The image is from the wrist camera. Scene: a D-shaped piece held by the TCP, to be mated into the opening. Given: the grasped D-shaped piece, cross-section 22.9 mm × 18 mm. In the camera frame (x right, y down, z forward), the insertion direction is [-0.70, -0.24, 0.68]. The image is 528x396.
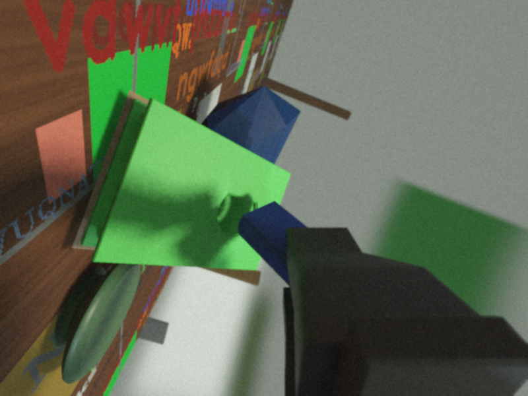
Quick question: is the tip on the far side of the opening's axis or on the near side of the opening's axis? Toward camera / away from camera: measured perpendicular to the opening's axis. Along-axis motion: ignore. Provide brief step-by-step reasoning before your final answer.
Tip at (257, 218), opening at (238, 212)
Gap along the axis ≈ 10.2 mm
Pushed straight in, it lands at (243, 212)
Its miss has a component of 4.3 px to the far side
Scale that way ≈ 1.49 px/mm
Offset = 4.3 / 1.49 = 2.9 mm
Final answer: Far side
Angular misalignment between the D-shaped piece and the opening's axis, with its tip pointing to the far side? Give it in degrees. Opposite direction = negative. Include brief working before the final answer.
If it were straight, the D-shaped piece would be seen about 48° from end-on
It's seen about 58° from end-on
Its rear end leans 58 - 48 = 10° to the far side, so its tip points to the near side
Final answer: -10
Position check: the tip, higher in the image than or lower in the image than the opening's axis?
Higher
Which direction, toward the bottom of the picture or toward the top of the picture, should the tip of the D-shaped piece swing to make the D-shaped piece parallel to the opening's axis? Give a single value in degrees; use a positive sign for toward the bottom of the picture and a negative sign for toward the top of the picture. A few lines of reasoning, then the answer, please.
Tip at (257, 218)
10 mm back along its center line: (272, 231)
If it were straight, that would be at (273, 224)
The difference has a component of 6.3 px toward the bottom of the picture
At about 2.28 px/mm, that's 6.3 / 2.28 = 2.8 mm
Its rear end leans asin(2.8 / 10) = 16° that way, so its tip points toward the top of the picture
Final answer: 16
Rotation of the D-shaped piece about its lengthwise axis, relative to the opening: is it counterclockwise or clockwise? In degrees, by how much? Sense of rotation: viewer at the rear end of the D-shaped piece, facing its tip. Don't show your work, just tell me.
35° counterclockwise
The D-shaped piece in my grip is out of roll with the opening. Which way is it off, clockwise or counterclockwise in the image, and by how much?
Counterclockwise, by 35°.
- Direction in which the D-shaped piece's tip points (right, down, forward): [-0.64, -0.53, 0.55]
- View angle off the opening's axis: 44°
